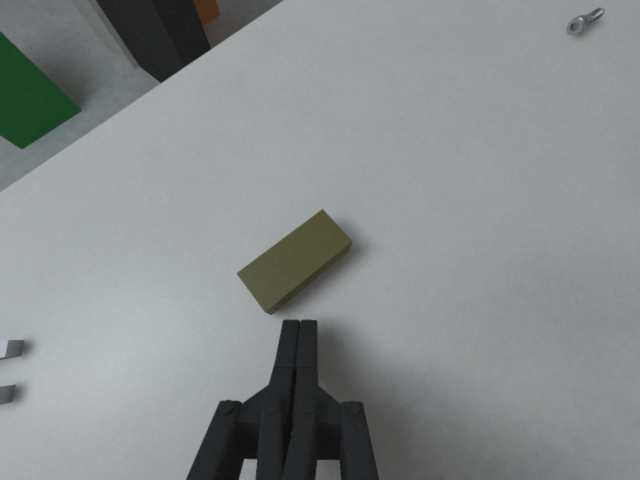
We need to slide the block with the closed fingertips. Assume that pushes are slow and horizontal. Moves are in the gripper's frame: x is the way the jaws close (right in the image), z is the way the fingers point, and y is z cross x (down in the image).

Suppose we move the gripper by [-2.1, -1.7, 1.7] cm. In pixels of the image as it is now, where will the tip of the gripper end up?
[263, 290]

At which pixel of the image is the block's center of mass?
[297, 261]

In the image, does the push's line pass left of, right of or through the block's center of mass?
Left of it

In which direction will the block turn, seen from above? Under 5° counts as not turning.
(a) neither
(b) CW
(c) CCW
b
